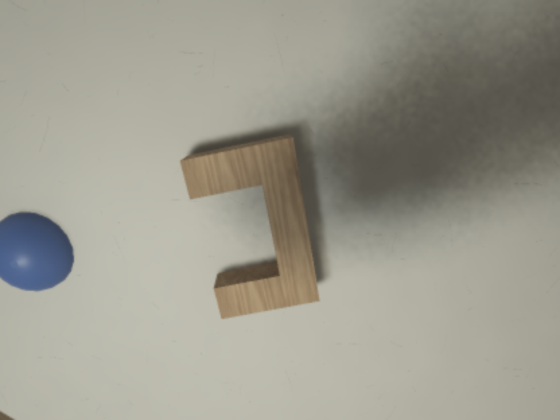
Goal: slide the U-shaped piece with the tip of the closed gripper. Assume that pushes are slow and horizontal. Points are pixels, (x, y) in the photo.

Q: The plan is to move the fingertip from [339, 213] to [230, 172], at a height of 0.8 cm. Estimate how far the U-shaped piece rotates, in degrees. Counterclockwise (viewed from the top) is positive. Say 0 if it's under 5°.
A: 38

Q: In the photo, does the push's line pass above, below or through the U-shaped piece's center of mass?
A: Above it

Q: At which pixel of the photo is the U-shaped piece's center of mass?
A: [264, 227]

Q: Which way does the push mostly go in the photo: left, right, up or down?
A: left
